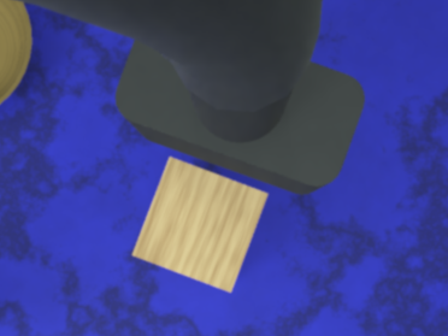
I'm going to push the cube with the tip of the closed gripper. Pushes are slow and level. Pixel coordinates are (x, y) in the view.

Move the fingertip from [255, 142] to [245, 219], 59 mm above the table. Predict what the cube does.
It slides, and turns clockwise by about 25° (seen from above).
